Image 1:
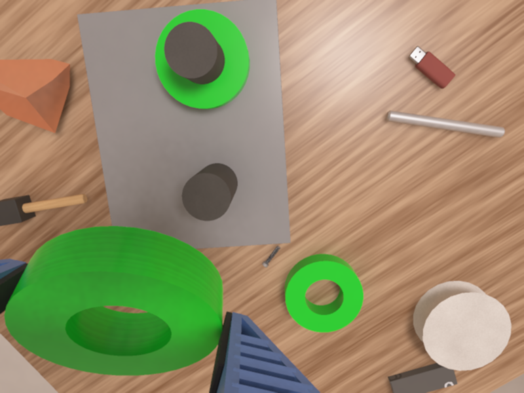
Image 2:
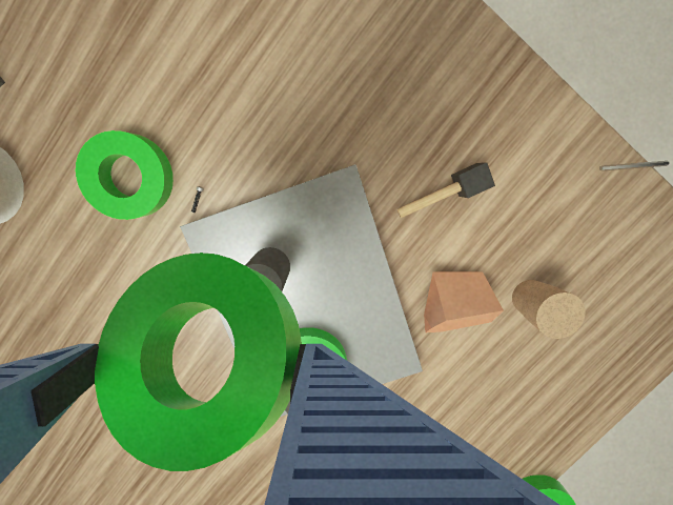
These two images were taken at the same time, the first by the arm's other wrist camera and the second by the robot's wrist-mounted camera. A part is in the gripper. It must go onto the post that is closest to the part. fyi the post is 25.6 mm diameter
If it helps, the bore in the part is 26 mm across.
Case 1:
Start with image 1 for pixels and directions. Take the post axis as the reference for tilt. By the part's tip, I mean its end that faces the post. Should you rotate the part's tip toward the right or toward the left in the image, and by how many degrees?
Toward the right, 5°
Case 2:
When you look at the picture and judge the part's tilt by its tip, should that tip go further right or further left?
The tip should go further right.
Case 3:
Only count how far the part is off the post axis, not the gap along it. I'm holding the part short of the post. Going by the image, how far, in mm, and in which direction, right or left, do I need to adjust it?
6.8 mm, right
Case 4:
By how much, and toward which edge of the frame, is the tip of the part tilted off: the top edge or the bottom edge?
30° toward the top edge
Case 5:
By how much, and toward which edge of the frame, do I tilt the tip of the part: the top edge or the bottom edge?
30° toward the bottom edge
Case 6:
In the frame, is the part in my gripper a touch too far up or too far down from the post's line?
down
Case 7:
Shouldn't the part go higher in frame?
Yes
